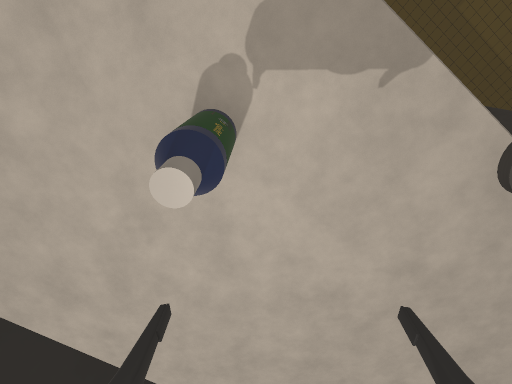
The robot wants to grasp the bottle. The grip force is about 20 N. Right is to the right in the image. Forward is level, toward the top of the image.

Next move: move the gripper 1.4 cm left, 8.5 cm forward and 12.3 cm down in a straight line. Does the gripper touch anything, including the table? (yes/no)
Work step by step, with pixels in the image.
Path of the gripper's tip: (283, 309) to (259, 95)
Height above the table: 20.8 cm to 8.5 cm
After 7.1 cm, a finger hits the bottle at (179, 178).
Answer: yes
